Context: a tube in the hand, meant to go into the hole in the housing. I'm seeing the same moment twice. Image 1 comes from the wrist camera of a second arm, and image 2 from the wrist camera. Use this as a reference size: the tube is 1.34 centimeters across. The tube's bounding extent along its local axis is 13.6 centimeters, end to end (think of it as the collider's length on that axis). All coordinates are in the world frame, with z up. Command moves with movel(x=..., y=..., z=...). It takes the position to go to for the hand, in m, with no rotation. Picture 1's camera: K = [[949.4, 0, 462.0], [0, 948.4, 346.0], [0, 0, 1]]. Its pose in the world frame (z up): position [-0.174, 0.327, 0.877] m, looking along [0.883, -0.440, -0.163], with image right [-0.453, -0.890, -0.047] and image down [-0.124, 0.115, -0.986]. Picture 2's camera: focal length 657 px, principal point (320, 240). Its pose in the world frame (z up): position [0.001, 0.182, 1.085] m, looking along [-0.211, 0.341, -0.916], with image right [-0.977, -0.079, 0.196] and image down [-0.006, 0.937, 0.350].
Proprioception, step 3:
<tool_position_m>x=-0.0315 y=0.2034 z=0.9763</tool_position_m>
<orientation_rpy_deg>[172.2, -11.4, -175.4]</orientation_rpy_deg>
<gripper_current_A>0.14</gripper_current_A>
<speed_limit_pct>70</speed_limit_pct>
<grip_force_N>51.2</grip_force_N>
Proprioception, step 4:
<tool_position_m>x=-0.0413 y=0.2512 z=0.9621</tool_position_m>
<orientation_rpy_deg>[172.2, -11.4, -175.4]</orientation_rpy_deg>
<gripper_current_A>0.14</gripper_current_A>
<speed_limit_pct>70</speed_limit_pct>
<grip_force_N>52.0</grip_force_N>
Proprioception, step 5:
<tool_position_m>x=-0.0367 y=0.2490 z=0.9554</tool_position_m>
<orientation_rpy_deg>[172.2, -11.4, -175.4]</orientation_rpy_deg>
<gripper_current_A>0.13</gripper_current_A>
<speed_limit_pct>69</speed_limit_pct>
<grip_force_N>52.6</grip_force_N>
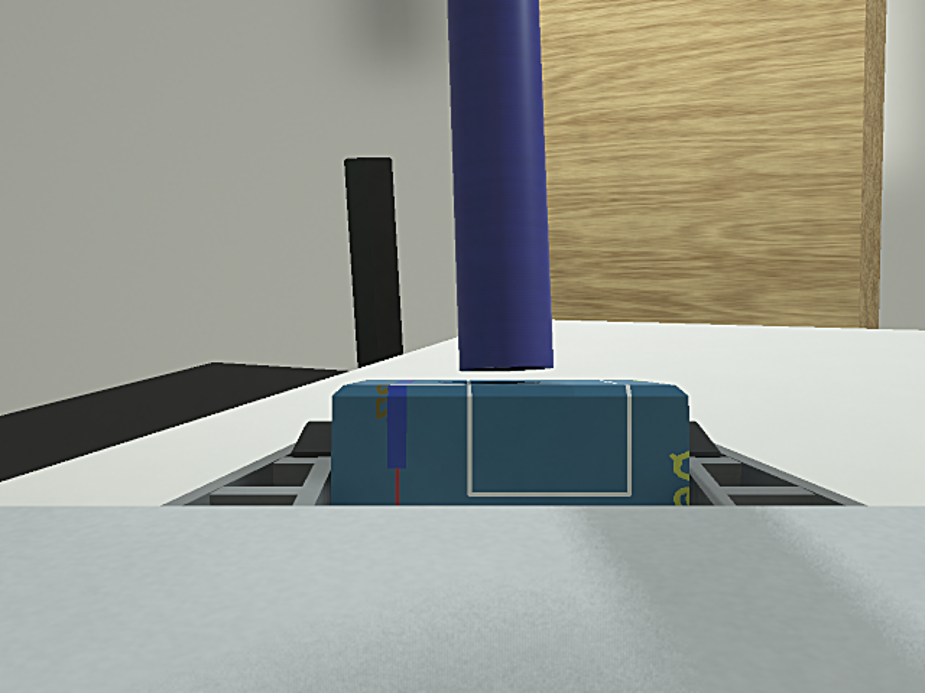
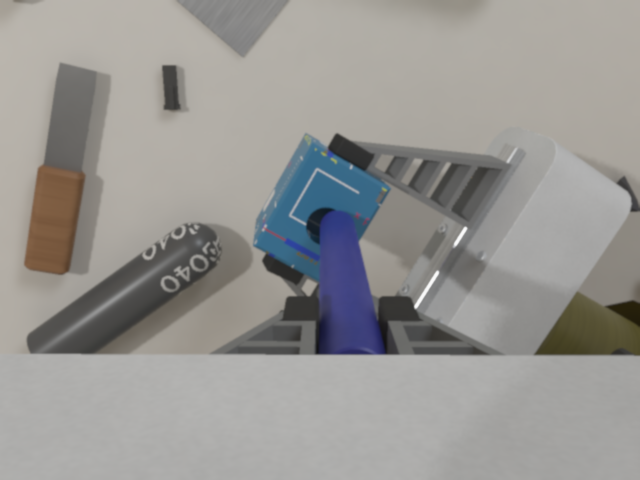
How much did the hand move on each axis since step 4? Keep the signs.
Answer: x=0.0046 y=-0.0022 z=-0.0067

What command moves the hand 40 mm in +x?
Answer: movel(x=0.0033, y=0.2490, z=0.9554)
